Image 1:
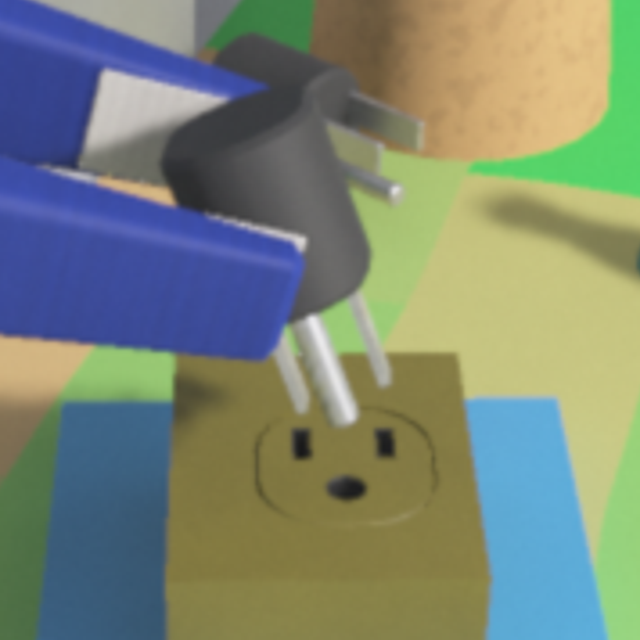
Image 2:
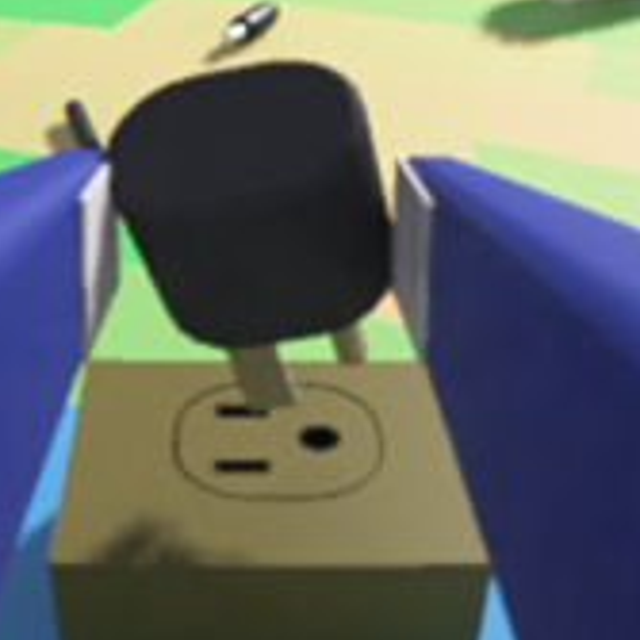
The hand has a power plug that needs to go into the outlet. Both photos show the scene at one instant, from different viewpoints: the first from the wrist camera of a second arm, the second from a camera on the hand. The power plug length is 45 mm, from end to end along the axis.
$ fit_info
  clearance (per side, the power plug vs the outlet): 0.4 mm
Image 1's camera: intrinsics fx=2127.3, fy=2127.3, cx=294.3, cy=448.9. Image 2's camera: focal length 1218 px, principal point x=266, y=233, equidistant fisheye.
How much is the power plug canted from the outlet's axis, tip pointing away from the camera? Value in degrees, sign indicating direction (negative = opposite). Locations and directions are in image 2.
22

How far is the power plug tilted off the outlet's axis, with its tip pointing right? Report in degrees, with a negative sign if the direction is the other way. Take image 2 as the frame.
13

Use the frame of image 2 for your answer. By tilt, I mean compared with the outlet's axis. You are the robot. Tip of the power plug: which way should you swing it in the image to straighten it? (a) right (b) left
b
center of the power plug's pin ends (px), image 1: x=344, y=406
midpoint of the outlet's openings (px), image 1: x=344, y=463
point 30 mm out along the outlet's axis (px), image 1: x=349, y=295
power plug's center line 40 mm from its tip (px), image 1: x=246, y=153
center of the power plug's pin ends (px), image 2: x=310, y=360
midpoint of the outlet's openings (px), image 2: x=277, y=437
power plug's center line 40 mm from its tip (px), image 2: x=240, y=159
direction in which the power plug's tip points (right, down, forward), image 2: [0.22, 0.64, 0.74]
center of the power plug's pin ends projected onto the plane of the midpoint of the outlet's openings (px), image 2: x=306, y=440
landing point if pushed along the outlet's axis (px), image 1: x=342, y=480
